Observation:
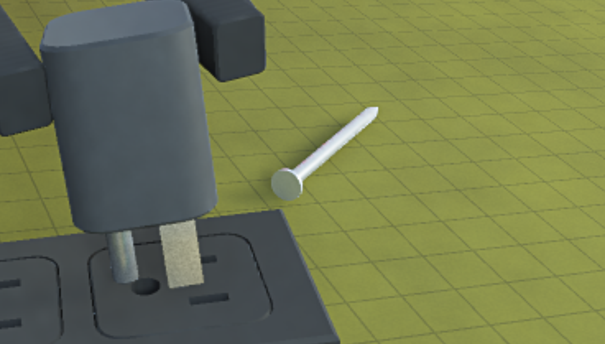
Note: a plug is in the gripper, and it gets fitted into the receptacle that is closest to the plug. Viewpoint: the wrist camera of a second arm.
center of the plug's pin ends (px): (157, 275)
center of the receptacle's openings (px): (176, 282)
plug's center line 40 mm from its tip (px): (123, 69)
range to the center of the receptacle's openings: 20.1 cm
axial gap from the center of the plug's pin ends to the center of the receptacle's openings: 2.2 mm
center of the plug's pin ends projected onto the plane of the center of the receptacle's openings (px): (158, 284)
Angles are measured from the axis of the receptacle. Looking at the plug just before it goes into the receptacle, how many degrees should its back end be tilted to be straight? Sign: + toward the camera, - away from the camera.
+10°
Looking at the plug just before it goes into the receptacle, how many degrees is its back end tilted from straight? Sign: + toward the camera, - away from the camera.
-10°
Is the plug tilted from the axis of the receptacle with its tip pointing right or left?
right
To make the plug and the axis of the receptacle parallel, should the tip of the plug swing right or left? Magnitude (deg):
left, 5 degrees
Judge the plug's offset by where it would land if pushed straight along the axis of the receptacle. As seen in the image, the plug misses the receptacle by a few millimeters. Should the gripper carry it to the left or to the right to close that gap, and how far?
To the right, 3.5 mm
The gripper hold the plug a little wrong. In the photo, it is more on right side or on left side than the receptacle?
Left side
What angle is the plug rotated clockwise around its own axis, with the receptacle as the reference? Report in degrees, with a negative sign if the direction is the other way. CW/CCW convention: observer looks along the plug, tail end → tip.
4
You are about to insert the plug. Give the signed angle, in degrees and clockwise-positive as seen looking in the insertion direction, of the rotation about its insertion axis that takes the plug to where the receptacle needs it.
-4°
